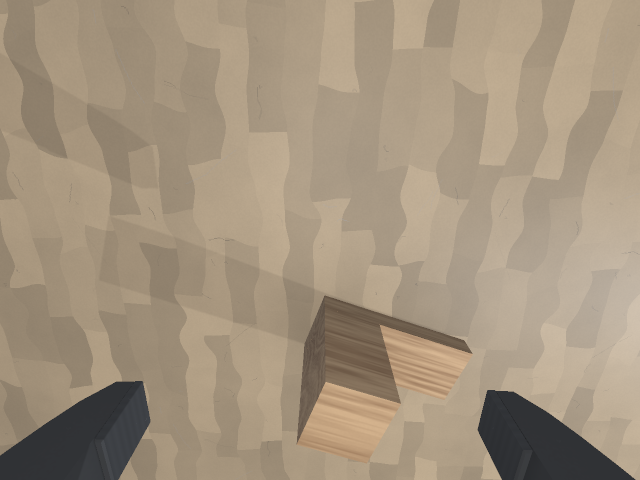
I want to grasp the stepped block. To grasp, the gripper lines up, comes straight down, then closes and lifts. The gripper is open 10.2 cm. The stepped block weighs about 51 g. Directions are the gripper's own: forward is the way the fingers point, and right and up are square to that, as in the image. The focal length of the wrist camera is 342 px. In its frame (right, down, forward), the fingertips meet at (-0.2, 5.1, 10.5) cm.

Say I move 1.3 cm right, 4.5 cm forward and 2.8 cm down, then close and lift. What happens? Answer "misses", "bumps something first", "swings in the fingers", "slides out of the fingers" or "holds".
holds

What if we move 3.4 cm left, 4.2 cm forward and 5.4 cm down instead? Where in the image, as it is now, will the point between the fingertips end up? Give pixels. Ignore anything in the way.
(243, 419)

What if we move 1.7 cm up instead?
(314, 361)
